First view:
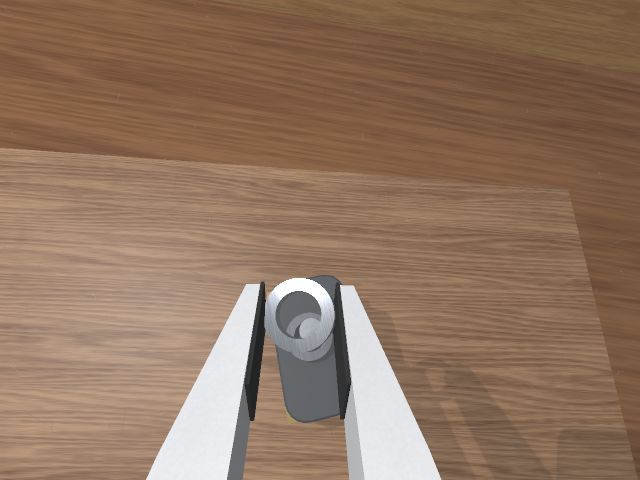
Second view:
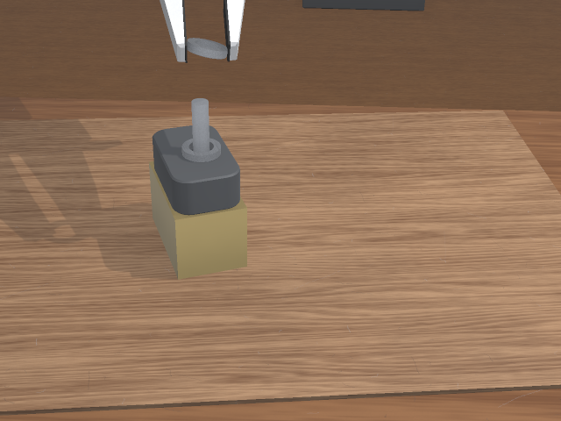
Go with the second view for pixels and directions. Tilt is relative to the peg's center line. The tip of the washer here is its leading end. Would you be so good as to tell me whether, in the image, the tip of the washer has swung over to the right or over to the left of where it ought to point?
It has swung 13.5° over to the left.

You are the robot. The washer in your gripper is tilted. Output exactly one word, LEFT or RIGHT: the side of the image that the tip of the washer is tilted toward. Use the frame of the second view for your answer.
LEFT

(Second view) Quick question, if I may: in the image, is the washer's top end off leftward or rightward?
It is off 13.5° rightward.

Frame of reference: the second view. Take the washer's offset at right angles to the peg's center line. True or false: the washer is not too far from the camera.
True

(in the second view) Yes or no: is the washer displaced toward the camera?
Yes

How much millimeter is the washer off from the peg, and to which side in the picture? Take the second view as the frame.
4 mm to the right

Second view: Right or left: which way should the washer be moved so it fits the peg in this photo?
left

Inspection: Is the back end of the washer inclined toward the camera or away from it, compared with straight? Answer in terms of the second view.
The back end is inclined 8.5° away from the camera.

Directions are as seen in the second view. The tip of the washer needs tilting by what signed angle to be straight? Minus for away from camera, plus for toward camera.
-8.5°

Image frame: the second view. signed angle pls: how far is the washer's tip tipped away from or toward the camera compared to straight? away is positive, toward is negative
-8.5°
